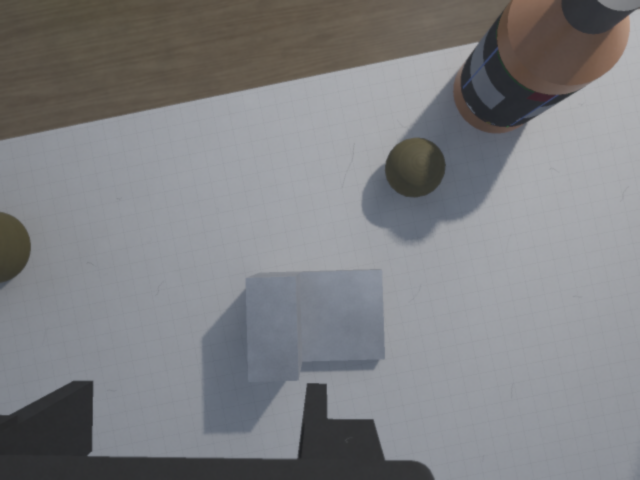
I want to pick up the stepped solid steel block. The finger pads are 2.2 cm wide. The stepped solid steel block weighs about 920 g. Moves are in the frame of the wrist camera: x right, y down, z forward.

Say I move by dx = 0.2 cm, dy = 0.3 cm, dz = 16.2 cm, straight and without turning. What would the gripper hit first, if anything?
The stepped solid steel block

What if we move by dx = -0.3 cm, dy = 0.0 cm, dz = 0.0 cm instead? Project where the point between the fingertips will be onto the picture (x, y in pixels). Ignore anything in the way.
[190, 415]

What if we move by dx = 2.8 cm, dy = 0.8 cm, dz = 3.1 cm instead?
[294, 402]

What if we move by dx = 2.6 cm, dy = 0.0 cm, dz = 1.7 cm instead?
[287, 394]

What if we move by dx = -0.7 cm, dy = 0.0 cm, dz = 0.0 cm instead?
[180, 415]

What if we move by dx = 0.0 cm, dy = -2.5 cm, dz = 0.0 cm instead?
[200, 338]

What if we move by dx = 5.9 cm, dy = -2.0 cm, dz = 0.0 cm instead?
[383, 354]
